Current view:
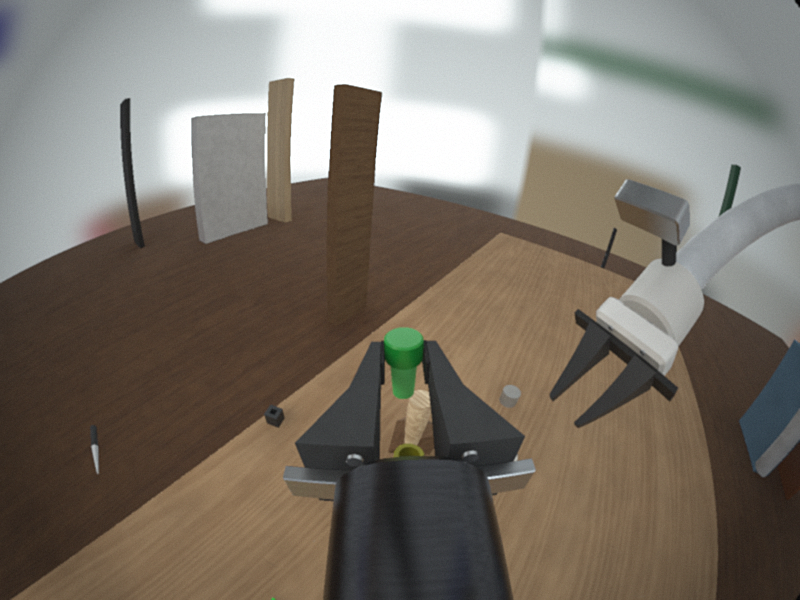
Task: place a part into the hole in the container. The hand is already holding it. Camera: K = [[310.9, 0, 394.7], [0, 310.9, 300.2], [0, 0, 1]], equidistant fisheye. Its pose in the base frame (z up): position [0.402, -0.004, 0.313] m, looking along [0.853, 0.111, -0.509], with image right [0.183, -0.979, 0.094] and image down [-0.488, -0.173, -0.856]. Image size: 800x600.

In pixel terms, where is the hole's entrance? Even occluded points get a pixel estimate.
(409, 455)

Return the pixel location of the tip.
(403, 391)

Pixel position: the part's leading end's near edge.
(401, 399)

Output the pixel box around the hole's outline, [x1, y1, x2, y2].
[398, 446, 420, 464]

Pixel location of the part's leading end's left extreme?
(392, 390)

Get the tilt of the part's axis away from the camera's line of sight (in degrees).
45.2

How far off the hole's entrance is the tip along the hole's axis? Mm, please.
58.8 mm

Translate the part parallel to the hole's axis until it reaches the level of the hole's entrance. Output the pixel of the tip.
(394, 445)

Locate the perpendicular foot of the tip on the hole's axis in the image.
(422, 403)

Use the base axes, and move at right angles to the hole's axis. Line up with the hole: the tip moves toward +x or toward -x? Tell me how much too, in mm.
6.1 mm -x

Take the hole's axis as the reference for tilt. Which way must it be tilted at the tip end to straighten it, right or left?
left

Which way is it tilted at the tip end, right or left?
right

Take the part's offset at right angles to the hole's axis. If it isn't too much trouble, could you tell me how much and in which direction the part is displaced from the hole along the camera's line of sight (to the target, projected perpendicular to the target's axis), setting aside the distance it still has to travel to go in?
6.0 mm away from the camera

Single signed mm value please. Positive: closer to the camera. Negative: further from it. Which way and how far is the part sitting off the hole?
-6.0

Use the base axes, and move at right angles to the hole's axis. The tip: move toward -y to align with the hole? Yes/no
yes

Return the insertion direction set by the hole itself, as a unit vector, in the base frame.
[0.00, 0.00, -1.00]

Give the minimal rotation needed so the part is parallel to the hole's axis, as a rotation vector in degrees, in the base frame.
[6, -2, 0]

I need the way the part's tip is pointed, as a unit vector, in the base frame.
[-0.03, -0.11, -0.99]
